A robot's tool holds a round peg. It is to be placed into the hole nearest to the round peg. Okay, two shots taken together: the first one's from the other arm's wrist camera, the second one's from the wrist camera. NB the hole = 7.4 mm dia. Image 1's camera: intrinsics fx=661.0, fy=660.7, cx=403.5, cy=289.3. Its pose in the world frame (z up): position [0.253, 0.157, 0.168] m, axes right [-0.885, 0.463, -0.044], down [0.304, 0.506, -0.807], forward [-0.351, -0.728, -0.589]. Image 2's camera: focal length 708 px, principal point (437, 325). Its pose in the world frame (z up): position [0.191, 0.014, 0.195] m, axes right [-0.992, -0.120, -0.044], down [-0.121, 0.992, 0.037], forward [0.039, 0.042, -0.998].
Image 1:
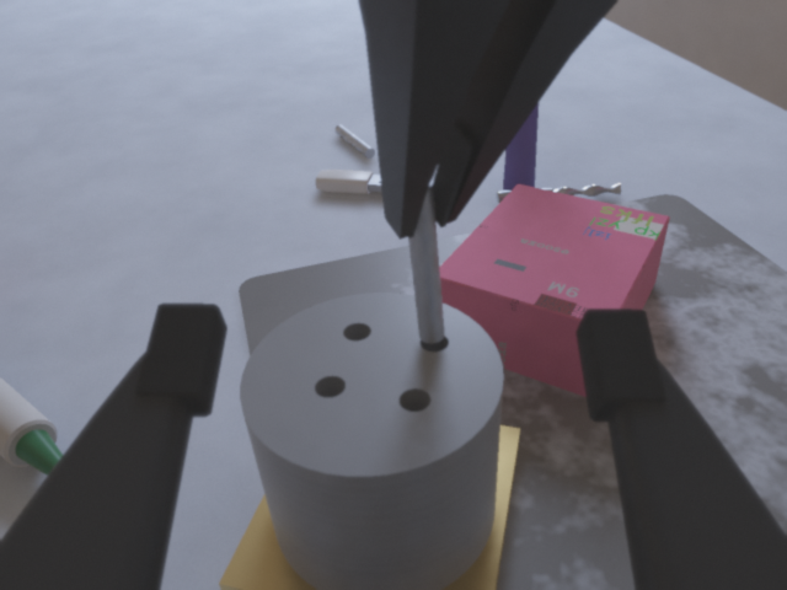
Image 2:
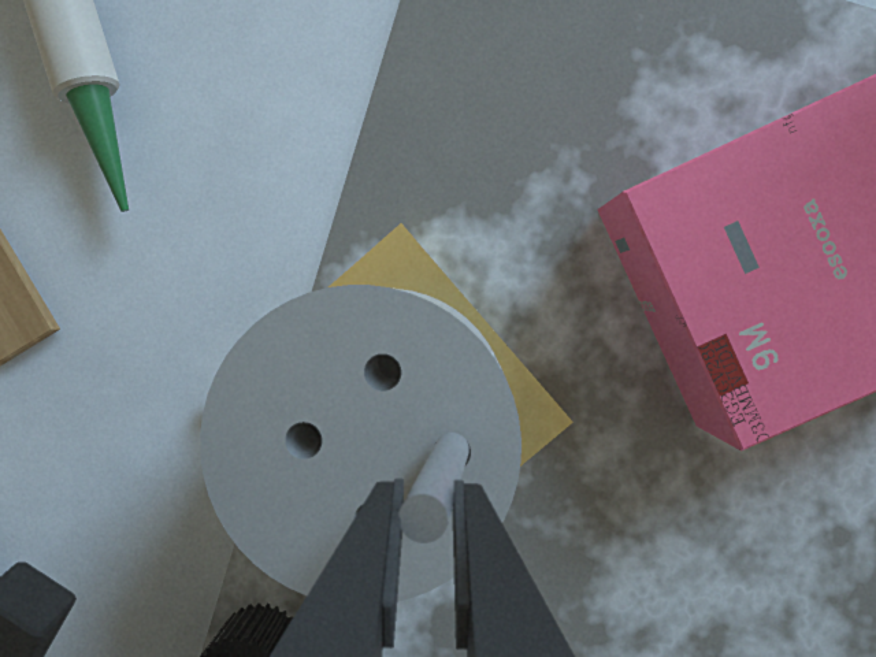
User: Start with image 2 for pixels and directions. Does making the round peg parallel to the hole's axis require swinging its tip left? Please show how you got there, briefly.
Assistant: Tip at (451, 449)
30 mm back along its center line: (434, 490)
If it were straight, that would be at (447, 491)
The difference has a component of 12.6 px left
At about 6.65 px/mm, that's 12.6 / 6.65 = 1.9 mm
Its back end leans asin(1.9 / 30) = 4° that way, so its tip points right
Answer: Yes

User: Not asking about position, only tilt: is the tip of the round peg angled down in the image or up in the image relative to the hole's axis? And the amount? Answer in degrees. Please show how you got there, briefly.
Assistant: Tip at (451, 449)
30 mm back along its center line: (434, 490)
If it were straight, that would be at (447, 491)
The difference has a component of 0.3 px up in the image
At about 6.59 px/mm, that's 0.3 / 6.59 = 0.0 mm
Its back end leans asin(0.0 / 30) = 0° that way
Answer: 0 deg

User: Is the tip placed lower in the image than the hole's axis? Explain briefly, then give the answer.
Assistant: Tip at (451, 449), hole at (451, 452)
Gap along the axis ≈ 1.8 mm
Pushed straight in, it lands at (452, 447)
Its miss has a component of 5.5 px up in the image
Scale that way ≈ 5.09 px/mm
Offset = 5.5 / 5.09 = 1.1 mm
Answer: No

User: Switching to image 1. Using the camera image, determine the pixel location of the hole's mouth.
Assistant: (434, 342)

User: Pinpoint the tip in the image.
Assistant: (431, 334)

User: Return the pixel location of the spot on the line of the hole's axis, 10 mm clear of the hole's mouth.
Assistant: (433, 311)

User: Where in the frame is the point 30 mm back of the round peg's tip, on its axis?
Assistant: (422, 236)

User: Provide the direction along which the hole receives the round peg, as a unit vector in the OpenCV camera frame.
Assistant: [0.04, 0.81, 0.59]

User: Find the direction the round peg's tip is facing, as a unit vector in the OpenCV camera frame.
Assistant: [0.10, 0.78, 0.61]

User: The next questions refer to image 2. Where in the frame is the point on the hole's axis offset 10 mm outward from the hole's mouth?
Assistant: (450, 464)

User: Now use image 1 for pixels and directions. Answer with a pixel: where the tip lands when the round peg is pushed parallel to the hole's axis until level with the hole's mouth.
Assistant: (432, 340)

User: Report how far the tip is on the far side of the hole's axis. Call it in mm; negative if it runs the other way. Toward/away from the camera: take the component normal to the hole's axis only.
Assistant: 0.9
